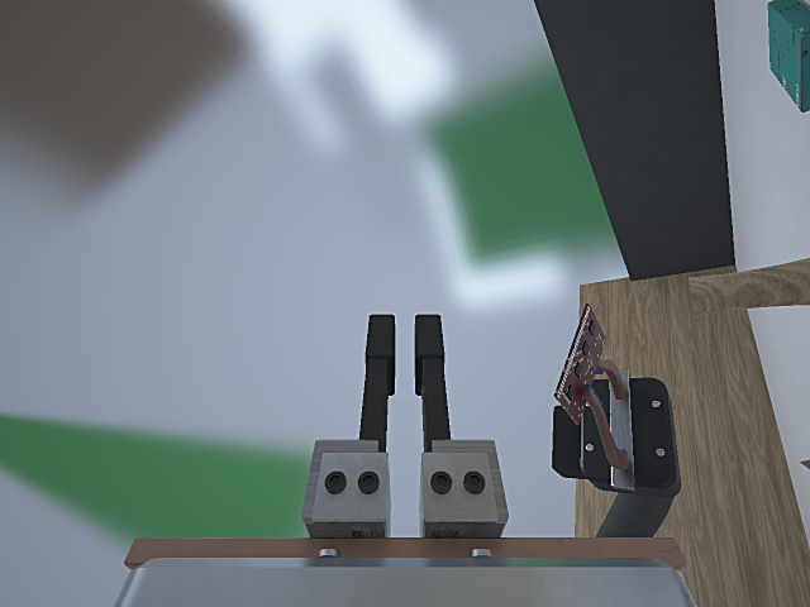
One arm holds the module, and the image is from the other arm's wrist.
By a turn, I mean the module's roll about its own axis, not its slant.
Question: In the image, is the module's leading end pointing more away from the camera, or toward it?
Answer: toward
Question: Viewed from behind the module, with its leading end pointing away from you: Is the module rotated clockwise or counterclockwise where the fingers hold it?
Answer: counterclockwise
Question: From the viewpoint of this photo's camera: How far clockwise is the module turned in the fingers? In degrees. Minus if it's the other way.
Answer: 15
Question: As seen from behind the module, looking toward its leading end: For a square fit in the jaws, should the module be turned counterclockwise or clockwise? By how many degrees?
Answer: 15 deg clockwise
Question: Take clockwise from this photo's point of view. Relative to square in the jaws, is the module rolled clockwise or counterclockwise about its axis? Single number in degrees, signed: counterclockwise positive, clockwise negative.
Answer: -15
